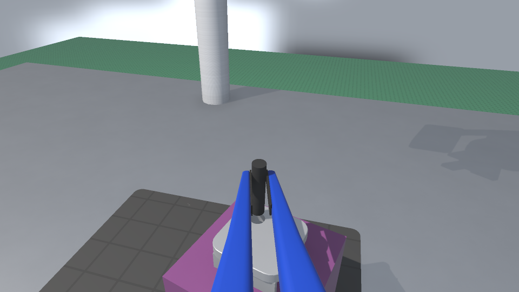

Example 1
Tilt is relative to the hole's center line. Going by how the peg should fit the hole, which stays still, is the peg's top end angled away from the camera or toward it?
The top end is angled 5 degrees toward the camera.
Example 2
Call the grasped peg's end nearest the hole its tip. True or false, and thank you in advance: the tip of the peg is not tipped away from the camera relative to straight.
False
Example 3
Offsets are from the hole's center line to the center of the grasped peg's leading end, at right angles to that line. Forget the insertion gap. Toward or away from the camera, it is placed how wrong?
Too far away from the camera
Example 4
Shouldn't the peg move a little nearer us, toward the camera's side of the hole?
Yes
